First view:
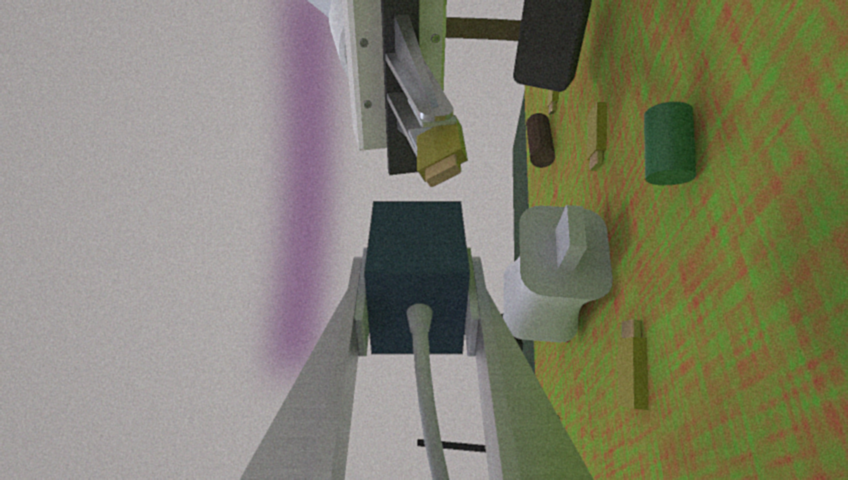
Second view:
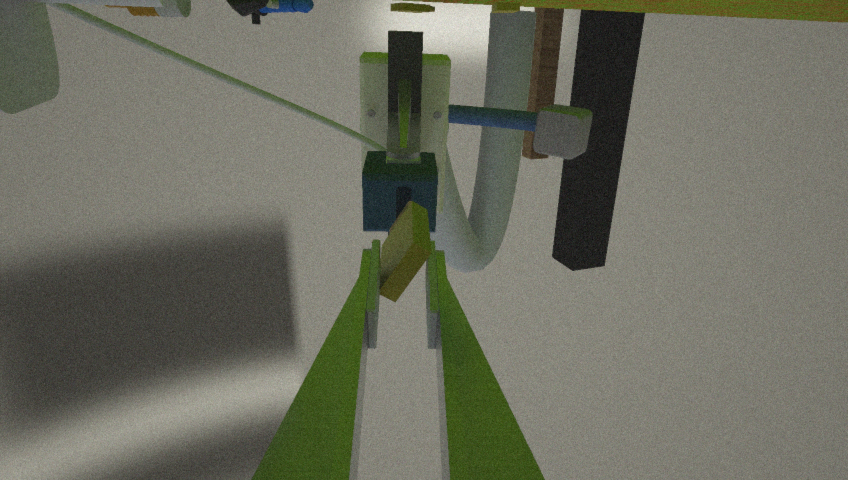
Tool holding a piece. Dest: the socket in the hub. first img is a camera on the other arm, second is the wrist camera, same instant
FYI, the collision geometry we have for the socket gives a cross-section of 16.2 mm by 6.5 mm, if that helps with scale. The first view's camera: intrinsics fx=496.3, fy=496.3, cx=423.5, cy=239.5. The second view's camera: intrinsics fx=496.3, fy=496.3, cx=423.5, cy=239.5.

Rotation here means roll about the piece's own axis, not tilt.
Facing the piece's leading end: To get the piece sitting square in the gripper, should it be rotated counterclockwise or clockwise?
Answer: clockwise
